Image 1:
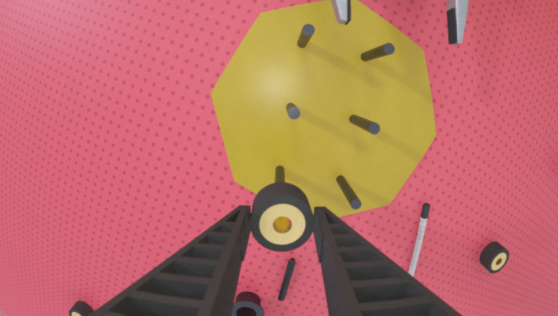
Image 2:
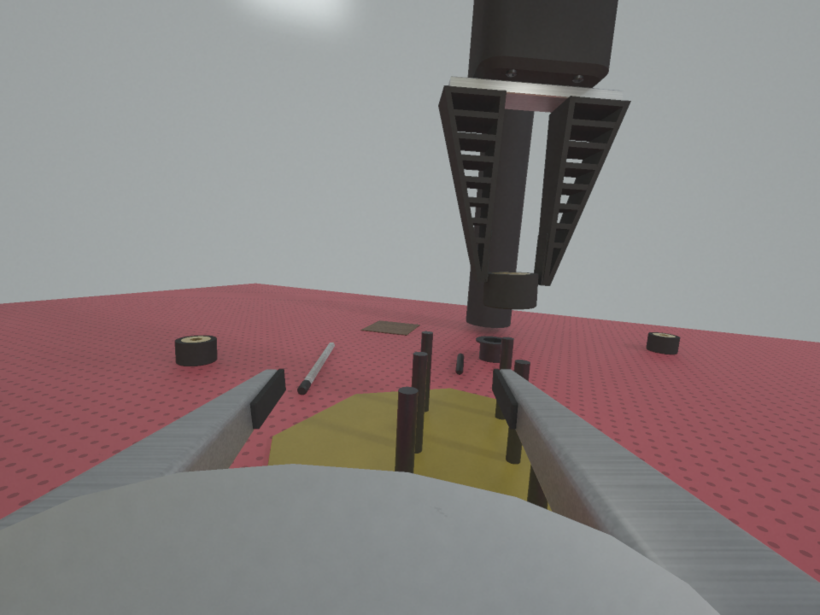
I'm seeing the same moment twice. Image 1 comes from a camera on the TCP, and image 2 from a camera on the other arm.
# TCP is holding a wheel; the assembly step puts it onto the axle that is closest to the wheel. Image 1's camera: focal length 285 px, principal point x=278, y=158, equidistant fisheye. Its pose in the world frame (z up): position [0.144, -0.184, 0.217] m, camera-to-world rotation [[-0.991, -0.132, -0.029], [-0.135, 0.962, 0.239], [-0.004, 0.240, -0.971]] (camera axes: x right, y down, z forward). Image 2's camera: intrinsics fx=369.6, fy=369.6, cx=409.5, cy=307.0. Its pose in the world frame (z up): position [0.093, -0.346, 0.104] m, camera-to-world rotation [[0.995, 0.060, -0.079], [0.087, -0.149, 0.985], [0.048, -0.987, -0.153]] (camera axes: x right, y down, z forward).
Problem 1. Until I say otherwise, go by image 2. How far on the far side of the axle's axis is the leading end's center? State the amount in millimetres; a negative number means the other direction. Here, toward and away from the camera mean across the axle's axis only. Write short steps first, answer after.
Image 2: leading end at x=509, y=305, axle at x=507, y=338
Image 1: leading end at x=280, y=208, axle at x=279, y=193
Let g be the gap along the axis, d the offset away from image 2's camera, and s the offset to the right in image 2
s ≈ -0.9 mm
In image 2 it looks 19.7 mm out along the axis: 0.98 g + 0.21 d = 19.7
In image 1 it looks 8.4 mm out along the axis: 0.36 g + 0.89 d - 0.29 s = 8.4
Solving: g = 19.9 mm, d = 1.1 mm
So: 1.1
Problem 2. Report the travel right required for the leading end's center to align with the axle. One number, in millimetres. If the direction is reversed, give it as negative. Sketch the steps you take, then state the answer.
Leading end at x=509, y=305, axle at x=507, y=338
Gap along the axis ≈ 19.9 mm
Pushed straight on, it lands at x=506, y=337
Its miss has a component of 1.6 px left
Scale that way ≈ 1.69 px/mm
Offset = 1.6 / 1.69 = 0.9 mm
So: 0.9
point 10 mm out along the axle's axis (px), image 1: x=279, y=199
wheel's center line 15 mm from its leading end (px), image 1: x=282, y=220
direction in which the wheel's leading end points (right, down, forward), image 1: [-0.04, -0.24, 0.97]
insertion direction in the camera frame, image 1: [0.00, -0.24, 0.97]
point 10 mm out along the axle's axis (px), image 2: x=509, y=322
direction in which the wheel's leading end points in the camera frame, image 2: [-0.01, 0.99, 0.15]
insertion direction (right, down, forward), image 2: [-0.05, 0.99, 0.15]
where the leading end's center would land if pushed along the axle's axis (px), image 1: x=280, y=195
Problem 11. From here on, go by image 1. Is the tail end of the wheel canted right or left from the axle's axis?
right
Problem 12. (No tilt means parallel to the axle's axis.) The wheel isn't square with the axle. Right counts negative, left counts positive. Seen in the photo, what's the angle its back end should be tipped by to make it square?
2°
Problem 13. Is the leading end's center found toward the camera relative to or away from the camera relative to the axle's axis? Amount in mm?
away, 1.4 mm
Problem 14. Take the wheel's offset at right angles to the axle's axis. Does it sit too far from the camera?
Yes.
